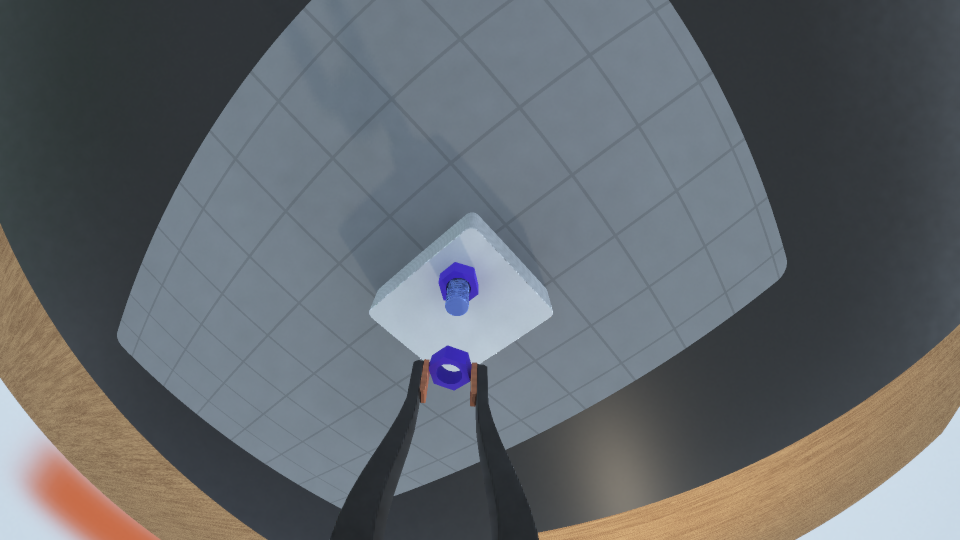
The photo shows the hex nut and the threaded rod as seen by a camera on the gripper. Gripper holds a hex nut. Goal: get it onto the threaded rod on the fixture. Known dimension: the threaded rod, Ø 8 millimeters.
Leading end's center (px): [452, 361]
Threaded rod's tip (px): [456, 307]
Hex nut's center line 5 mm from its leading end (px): [450, 370]
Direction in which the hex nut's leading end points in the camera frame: [0.11, -0.43, 0.90]
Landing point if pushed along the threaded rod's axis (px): [453, 352]

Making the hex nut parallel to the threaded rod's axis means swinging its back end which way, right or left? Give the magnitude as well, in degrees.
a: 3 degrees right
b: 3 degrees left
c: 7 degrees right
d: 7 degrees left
c

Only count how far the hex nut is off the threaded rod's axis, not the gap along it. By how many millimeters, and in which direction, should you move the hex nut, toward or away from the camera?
19.7 mm toward the camera

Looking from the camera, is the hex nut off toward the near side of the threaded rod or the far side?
Far side
